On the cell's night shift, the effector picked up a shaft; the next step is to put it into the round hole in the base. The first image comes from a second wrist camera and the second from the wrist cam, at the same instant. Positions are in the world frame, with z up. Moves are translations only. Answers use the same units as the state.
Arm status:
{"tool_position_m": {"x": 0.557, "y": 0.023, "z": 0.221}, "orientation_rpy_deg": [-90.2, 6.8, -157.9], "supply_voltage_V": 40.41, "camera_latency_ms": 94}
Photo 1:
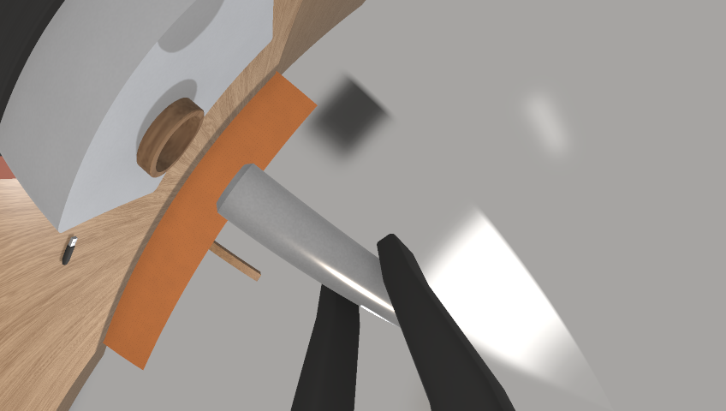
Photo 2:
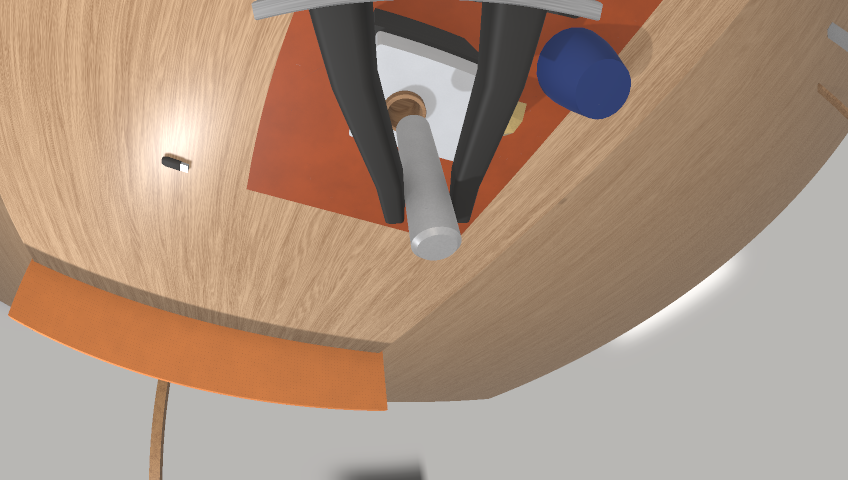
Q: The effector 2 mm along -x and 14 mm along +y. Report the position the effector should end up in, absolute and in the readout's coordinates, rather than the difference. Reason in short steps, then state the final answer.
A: Now at {"x": 0.557, "y": 0.023, "z": 0.221}
Move by {"x": -0.002, "y": 0.014, "z": 0.000}
x: 0.557 - 0.002 = 0.555
y: 0.023 + 0.014 = 0.037
z: 0.221 + 0.000 = 0.221
Final answer: {"x": 0.555, "y": 0.037, "z": 0.221}
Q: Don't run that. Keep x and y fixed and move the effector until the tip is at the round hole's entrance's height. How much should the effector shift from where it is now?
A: {"x": 0.000, "y": 0.000, "z": -0.024}
